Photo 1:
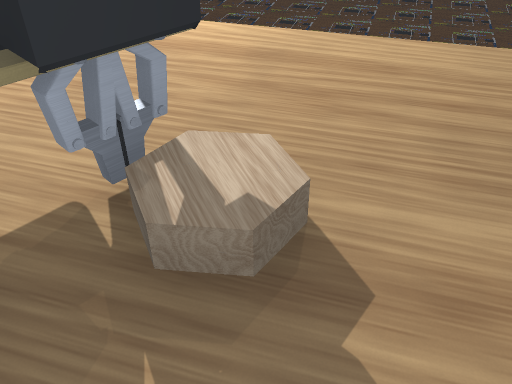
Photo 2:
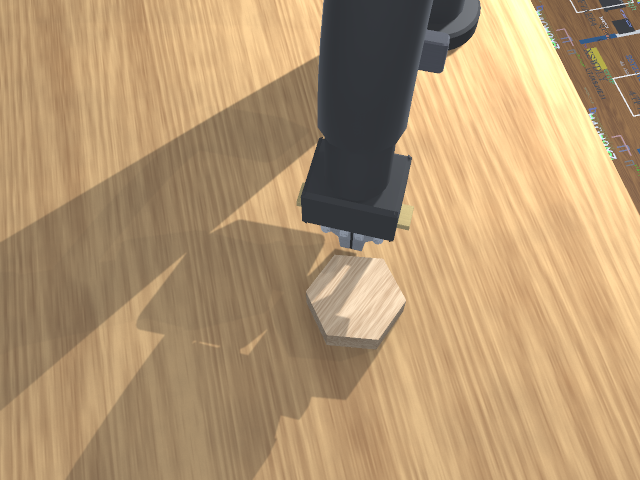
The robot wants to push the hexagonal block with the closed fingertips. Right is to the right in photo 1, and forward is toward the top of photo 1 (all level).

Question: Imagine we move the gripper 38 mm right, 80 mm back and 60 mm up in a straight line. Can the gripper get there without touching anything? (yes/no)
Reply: no
